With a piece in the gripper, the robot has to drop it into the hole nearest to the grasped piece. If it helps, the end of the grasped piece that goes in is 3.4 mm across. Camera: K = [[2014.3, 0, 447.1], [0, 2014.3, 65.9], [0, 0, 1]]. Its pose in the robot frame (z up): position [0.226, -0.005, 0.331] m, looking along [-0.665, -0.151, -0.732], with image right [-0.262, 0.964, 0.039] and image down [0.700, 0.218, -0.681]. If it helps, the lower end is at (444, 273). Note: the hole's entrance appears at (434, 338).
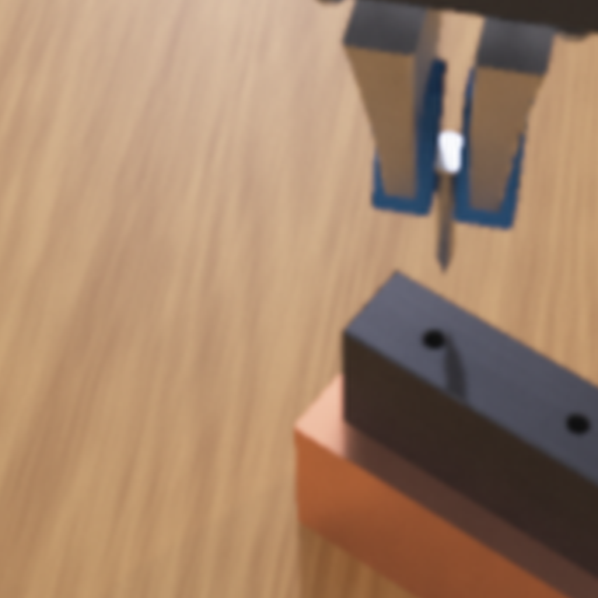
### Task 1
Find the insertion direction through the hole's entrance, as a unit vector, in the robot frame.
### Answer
[0.00, 0.00, -1.00]
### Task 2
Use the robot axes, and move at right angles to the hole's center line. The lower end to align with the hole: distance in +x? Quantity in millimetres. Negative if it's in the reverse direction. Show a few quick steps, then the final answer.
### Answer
Move right ≈ -1.0 mm, along [-0.22, 0.98, 0.00]
Move away from the camera ≈ -9.1 mm, along [-0.98, -0.22, 0.00]
x: -1.0 × -0.22 + -9.1 × -0.98 = 9.1 mm
=> 9.1
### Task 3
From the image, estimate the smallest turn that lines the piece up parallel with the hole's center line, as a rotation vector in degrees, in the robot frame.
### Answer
[-1, 2, 0]
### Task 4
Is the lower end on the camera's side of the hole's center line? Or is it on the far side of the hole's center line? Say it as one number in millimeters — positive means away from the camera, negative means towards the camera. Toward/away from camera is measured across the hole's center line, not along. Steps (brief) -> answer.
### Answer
Lower end at (444, 273), hole at (434, 338)
Gap along the axis ≈ 5.9 mm
Pushed straight in, it lands at (442, 294)
Its miss has a component of 44.8 px away from the camera
Scale that way ≈ 4.93 px/mm
Offset = 44.8 / 4.93 = 9.1 mm
=> 9.1
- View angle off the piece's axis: 40°
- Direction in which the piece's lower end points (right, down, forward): [-0.03, 0.71, 0.70]
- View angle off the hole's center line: 35°
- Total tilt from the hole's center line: 3°
